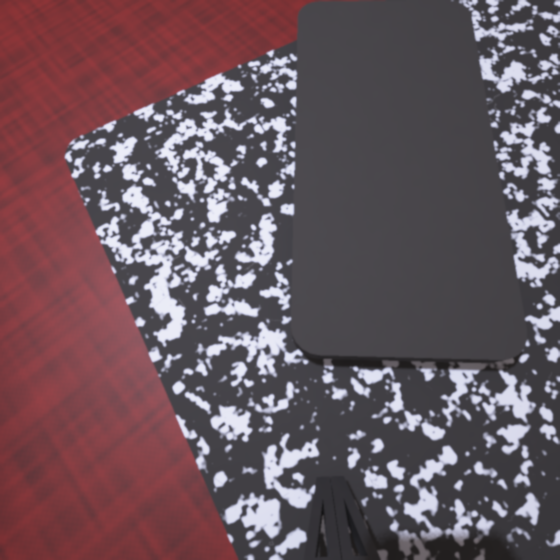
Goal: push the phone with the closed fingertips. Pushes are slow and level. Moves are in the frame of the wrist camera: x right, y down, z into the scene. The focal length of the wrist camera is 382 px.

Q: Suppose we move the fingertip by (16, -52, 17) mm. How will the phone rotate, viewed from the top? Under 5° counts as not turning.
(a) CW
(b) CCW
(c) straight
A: c

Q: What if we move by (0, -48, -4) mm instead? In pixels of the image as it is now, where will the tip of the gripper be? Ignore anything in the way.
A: (332, 323)
